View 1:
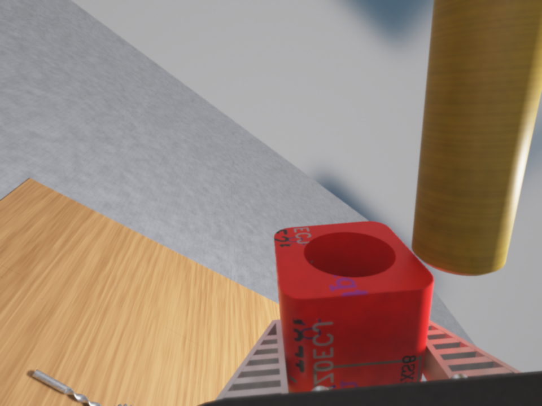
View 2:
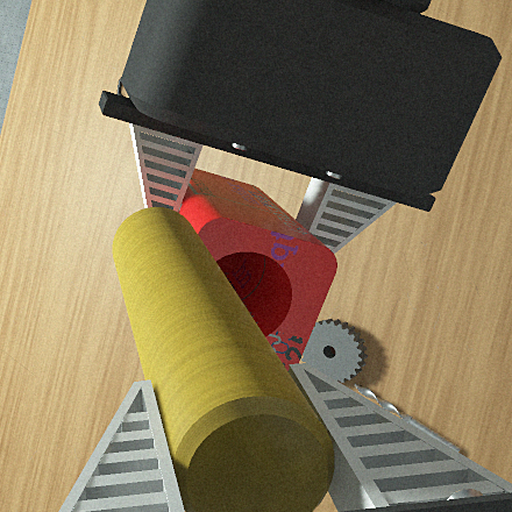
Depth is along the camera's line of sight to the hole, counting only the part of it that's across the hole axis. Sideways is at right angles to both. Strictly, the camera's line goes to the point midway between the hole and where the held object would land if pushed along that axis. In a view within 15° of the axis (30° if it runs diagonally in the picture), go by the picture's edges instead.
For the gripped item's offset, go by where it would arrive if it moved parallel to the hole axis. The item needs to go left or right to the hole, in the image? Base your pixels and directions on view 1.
Left
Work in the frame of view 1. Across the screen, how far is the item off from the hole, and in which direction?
34.8 mm to the right
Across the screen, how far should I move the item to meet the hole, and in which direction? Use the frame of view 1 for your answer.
34.8 mm to the left
